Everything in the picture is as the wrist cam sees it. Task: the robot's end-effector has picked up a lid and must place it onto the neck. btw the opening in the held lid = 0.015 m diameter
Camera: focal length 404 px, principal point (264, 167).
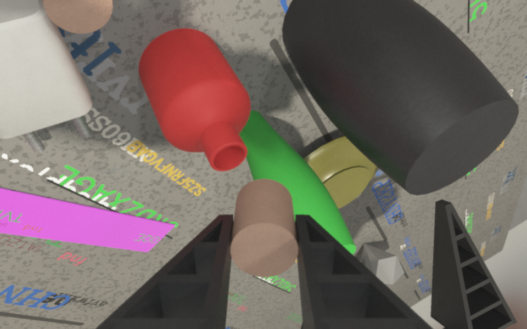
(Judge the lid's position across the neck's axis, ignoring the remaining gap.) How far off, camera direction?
0.9 mm too far from the camera.
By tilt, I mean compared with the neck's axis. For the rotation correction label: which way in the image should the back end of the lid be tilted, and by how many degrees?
Right, 15°
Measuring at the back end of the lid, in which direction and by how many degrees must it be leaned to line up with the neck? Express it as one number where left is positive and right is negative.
-15°
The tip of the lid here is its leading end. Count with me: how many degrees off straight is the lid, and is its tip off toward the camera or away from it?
31 degrees, away from the camera.
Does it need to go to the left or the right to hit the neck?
left
